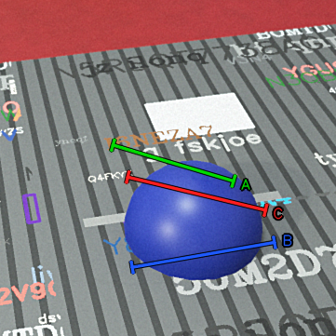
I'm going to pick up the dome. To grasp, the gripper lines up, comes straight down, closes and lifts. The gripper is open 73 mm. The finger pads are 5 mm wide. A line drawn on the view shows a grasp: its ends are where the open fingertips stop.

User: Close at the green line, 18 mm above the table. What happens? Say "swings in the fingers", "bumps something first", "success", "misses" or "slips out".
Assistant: bumps something first
